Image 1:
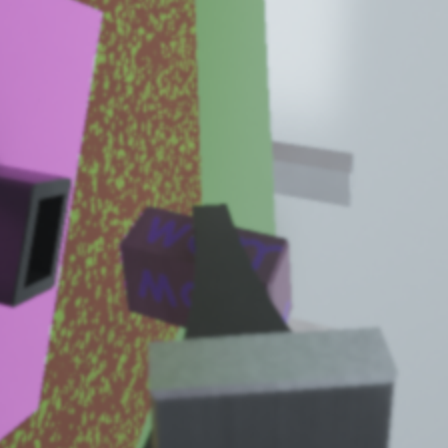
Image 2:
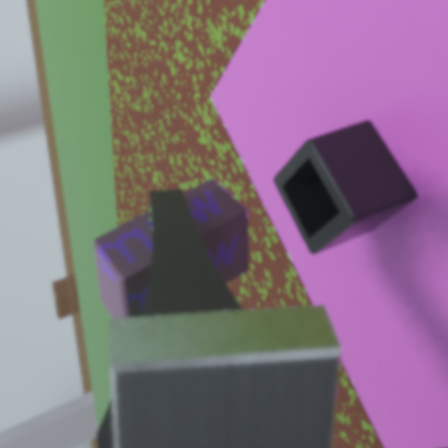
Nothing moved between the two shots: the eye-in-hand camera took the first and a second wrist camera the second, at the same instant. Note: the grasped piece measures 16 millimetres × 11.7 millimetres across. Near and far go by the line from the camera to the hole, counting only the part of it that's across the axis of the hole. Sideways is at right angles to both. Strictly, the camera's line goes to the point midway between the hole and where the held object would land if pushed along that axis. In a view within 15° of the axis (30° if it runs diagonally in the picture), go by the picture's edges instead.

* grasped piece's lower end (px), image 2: (232, 222)
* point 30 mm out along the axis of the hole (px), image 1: (183, 269)
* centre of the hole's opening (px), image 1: (45, 238)
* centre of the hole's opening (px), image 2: (309, 198)
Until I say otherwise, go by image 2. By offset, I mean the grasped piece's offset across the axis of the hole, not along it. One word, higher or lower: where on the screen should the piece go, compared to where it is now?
lower
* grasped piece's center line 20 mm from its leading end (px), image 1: (229, 282)
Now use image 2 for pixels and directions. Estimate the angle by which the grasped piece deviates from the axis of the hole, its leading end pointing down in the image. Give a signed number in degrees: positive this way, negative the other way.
-7.6
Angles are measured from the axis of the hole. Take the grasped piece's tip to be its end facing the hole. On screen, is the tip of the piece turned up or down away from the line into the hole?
up
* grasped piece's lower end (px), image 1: (135, 256)
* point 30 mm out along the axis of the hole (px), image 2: (192, 241)
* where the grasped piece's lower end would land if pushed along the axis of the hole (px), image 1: (47, 237)
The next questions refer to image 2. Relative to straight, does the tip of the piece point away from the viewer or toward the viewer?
away
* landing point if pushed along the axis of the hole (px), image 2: (306, 194)
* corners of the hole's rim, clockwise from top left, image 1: (38, 199), (65, 193), (51, 276), (23, 289)
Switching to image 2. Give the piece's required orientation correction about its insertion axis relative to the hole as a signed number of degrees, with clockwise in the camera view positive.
32.1°
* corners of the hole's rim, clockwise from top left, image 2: (309, 156), (340, 212), (309, 239), (281, 186)
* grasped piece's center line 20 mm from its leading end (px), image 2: (154, 266)
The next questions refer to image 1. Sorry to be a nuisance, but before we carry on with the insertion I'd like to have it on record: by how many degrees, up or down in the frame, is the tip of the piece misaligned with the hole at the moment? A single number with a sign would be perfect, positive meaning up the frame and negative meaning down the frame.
+2.4°
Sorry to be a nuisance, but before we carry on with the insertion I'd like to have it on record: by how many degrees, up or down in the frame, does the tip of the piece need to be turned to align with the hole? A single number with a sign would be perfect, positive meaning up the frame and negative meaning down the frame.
-2.4°
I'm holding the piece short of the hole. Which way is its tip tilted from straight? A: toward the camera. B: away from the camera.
B
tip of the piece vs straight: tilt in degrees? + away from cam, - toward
+7.5°
